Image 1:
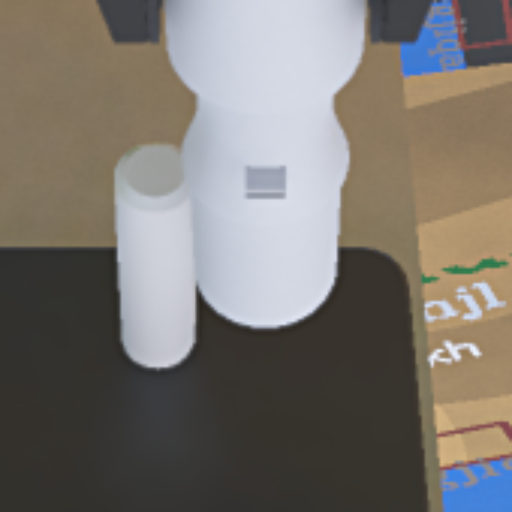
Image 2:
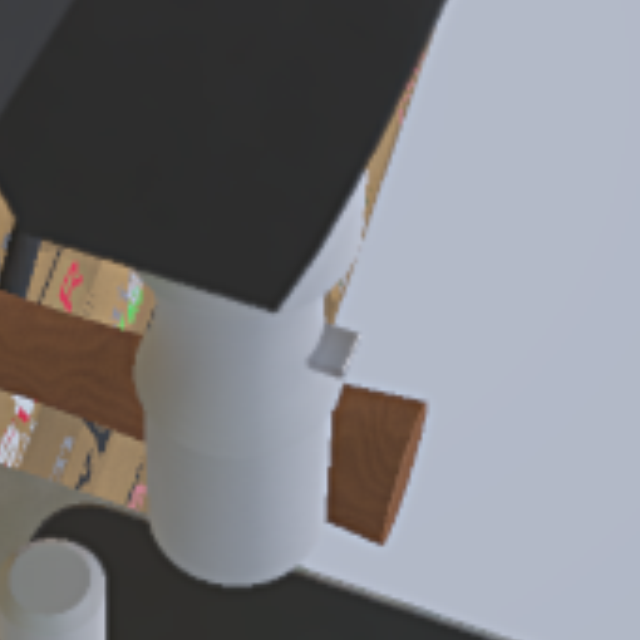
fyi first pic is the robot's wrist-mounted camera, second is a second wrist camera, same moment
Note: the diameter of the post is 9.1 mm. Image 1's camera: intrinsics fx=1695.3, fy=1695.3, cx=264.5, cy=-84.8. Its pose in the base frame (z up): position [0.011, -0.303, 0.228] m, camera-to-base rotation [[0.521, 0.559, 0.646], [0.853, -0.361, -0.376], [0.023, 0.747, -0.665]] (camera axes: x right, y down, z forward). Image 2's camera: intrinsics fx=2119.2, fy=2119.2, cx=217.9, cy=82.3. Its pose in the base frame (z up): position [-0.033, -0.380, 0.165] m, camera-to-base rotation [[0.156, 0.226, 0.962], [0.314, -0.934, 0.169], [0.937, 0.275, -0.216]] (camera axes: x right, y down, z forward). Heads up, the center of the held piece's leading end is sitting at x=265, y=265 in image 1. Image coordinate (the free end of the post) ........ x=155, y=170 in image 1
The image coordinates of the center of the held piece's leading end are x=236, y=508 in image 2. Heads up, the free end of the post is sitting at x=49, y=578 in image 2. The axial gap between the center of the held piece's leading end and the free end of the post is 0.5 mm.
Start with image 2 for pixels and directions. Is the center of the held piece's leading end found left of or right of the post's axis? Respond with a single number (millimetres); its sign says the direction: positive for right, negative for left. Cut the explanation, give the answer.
15
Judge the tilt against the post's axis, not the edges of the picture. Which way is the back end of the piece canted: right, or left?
It's canted left.
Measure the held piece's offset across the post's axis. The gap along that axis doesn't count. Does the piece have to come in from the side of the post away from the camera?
Yes
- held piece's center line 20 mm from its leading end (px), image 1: x=265, y=152
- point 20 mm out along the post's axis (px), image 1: x=153, y=60
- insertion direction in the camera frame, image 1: [-0.04, 0.66, 0.75]
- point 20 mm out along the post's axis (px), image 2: x=46, y=434
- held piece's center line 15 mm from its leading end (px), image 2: x=238, y=405
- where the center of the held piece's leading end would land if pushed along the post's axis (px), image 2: x=236, y=512
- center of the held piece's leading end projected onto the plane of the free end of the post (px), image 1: x=264, y=267
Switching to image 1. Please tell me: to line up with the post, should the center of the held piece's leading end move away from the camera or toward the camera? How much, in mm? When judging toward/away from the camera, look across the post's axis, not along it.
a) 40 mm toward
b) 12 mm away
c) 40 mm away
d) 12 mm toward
b
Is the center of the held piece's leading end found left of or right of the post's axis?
right
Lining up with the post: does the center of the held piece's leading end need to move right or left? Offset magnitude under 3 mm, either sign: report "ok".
left
